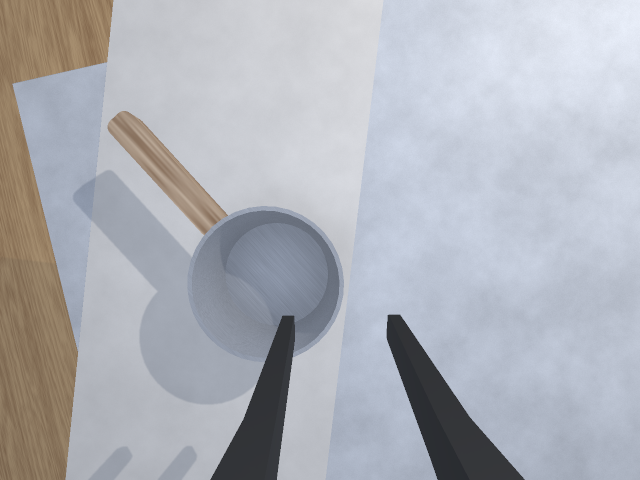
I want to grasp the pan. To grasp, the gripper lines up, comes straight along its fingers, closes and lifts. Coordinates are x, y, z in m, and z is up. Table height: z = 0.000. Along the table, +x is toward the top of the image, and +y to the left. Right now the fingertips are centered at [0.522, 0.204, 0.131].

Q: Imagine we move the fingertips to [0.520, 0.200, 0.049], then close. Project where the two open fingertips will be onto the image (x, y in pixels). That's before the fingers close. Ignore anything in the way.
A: [308, 293] and [365, 292]

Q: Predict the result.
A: It swings in the fingers, since they grip too far from its center of mass.

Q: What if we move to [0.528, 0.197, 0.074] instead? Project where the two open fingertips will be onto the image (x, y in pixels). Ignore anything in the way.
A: [311, 290] and [376, 289]

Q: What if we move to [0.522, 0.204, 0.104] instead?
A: [299, 310] and [375, 309]

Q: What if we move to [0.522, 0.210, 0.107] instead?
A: [288, 312] and [367, 311]

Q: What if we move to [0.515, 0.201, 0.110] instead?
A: [302, 326] and [382, 325]

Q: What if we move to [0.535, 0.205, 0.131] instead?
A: [292, 300] and [385, 299]

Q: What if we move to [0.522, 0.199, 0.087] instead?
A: [308, 303] and [377, 302]

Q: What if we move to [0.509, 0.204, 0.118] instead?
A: [297, 341] and [380, 340]
